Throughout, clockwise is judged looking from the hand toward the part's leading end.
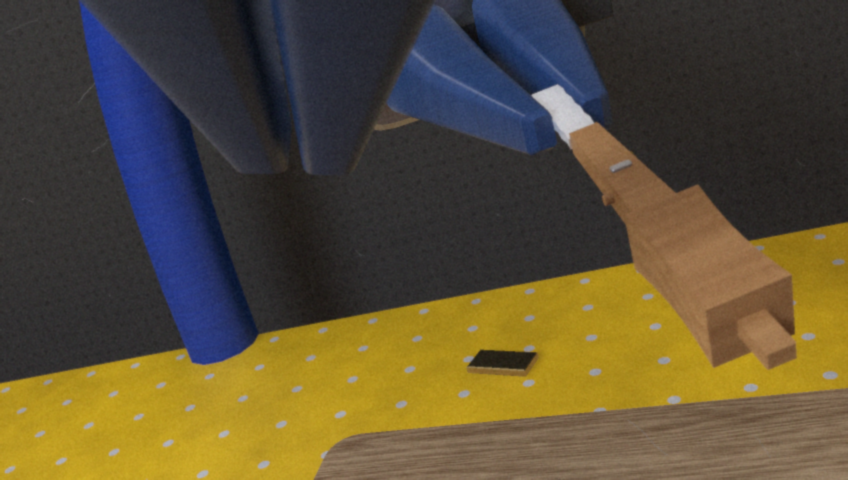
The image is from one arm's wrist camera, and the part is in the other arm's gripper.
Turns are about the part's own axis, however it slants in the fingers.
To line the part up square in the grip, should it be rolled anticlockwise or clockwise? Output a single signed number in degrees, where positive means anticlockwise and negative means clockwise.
4.7
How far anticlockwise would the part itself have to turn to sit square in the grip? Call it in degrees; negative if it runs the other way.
4.7
